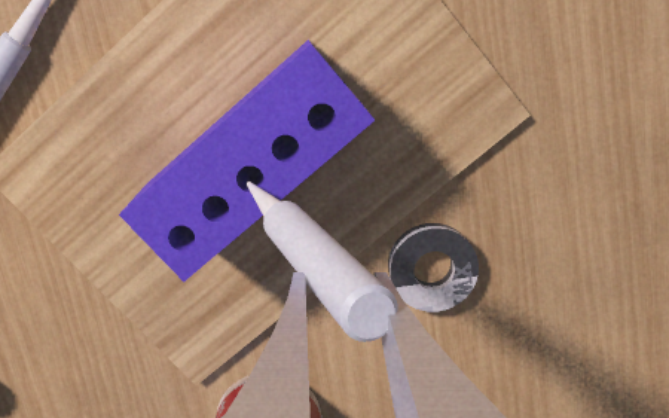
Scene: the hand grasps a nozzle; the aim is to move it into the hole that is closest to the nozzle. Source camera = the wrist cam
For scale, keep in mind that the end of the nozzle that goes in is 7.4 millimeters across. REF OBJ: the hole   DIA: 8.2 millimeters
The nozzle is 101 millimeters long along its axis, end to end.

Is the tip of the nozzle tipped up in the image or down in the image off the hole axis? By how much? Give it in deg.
0°

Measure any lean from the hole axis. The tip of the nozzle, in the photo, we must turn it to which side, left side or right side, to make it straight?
right

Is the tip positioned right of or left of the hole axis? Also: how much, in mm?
0.3 mm left

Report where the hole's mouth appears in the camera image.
(250, 179)

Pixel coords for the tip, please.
(249, 184)

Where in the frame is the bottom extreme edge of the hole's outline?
(250, 192)

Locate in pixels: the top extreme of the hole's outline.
(249, 165)

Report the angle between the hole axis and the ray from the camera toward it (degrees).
13

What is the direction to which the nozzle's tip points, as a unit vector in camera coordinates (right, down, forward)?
[-0.26, -0.26, 0.93]

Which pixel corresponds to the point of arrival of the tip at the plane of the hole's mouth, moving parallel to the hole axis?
(249, 183)

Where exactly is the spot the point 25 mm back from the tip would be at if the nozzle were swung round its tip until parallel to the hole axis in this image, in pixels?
(243, 205)
